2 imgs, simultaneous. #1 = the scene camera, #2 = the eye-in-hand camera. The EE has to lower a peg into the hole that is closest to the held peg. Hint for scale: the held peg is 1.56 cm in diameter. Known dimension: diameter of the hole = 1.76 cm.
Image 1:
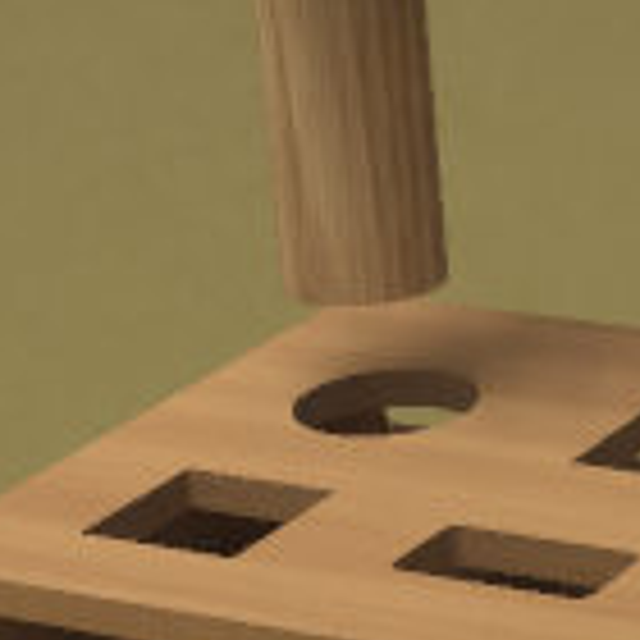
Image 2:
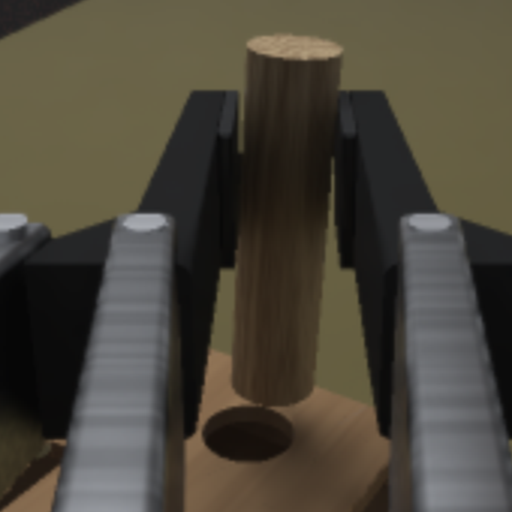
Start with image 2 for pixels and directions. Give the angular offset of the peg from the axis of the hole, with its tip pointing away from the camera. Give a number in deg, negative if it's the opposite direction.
0.0
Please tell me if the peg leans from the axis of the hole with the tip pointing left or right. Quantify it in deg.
Left, 1.9°
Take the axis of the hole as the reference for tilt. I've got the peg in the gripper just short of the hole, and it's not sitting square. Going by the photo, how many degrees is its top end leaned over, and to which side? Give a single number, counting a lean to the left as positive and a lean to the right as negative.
-1.9°
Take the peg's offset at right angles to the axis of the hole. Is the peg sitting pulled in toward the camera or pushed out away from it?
Pushed out away from the camera, 1.2 mm.
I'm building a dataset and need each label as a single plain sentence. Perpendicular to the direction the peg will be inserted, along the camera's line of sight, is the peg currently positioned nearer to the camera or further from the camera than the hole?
It is positioned further from the camera.
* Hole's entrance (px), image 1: (386, 402)
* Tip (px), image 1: (364, 281)
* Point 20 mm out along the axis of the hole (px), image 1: (367, 199)
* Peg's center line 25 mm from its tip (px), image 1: (341, 22)
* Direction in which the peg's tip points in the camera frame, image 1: [0.05, 0.96, 0.29]
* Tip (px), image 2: (272, 382)
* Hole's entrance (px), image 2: (248, 432)
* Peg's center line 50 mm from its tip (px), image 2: (289, 129)
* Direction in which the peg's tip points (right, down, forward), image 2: [-0.06, 0.93, 0.36]
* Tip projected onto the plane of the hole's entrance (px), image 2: (271, 429)
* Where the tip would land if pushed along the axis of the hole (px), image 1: (374, 387)
